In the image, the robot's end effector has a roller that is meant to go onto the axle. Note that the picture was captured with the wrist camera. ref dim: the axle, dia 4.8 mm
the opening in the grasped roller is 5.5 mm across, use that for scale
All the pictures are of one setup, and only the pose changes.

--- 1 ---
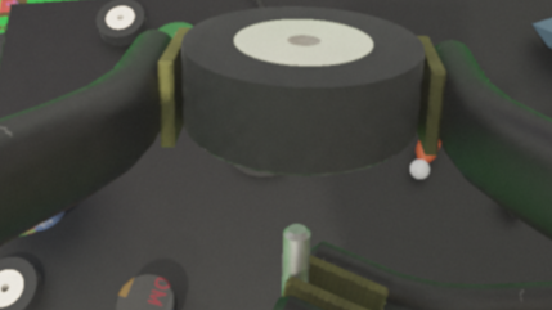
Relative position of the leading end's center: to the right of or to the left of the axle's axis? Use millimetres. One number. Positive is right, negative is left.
0.0

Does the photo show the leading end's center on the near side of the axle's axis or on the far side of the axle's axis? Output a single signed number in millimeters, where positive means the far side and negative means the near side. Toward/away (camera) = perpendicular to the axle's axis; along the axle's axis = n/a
0.0
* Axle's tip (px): [297, 229]
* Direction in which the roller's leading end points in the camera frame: [-0.04, 0.95, 0.30]

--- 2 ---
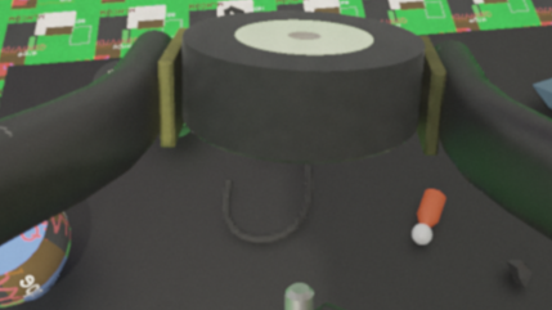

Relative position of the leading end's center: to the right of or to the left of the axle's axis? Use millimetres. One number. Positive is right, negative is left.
-0.9

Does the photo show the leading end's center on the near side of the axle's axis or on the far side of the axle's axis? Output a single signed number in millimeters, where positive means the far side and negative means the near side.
4.0
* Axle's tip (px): [299, 288]
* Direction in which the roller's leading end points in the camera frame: [-0.05, 0.98, 0.22]

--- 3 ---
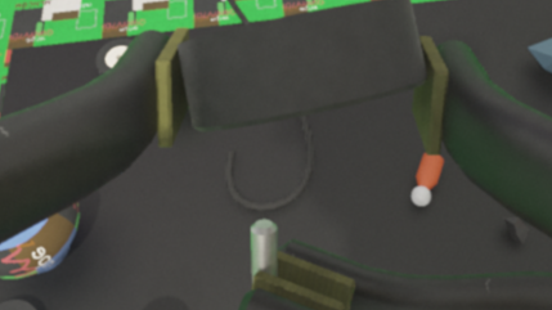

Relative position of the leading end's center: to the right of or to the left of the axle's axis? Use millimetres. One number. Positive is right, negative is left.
8.6

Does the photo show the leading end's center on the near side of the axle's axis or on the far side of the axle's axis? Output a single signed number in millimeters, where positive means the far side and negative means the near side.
-7.6
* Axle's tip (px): [263, 223]
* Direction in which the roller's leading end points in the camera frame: [0.20, 0.98, -0.06]

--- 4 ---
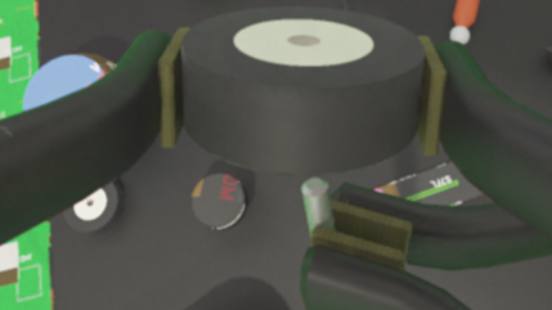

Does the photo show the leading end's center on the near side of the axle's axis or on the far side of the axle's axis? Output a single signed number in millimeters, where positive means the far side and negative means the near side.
-2.2
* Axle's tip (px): [314, 183]
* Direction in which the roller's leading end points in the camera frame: [-0.04, 0.95, 0.30]

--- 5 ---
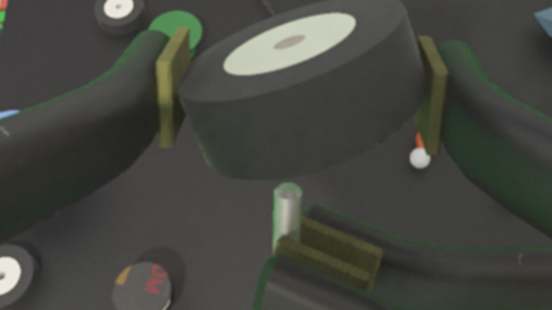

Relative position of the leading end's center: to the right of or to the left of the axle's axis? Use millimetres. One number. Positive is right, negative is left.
4.3

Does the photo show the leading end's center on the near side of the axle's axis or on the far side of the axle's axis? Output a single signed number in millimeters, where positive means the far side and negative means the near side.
1.1
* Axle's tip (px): [288, 187]
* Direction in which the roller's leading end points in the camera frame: [0.32, 0.91, 0.27]

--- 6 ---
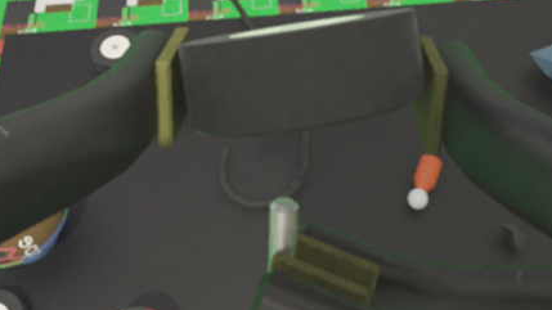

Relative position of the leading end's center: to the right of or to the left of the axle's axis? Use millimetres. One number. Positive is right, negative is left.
3.7
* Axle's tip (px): [284, 201]
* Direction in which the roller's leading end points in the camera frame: [0.15, 0.99, 0.03]

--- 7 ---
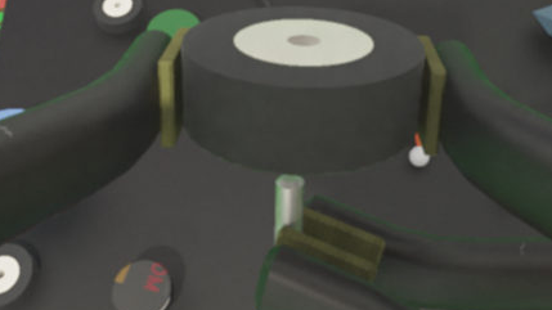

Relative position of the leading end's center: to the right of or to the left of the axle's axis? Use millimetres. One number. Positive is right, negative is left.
1.5

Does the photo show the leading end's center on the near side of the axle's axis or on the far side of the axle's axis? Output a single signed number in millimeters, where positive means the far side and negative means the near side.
0.9
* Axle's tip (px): [290, 177]
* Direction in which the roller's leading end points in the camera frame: [-0.04, 0.95, 0.30]

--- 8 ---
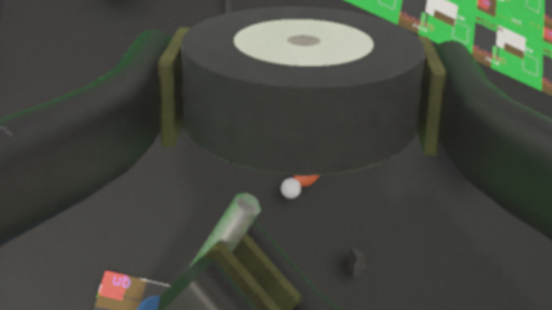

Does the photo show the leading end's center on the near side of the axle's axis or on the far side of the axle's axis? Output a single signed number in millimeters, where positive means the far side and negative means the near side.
3.3
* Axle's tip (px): [250, 200]
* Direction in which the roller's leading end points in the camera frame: [-0.04, 0.95, 0.30]
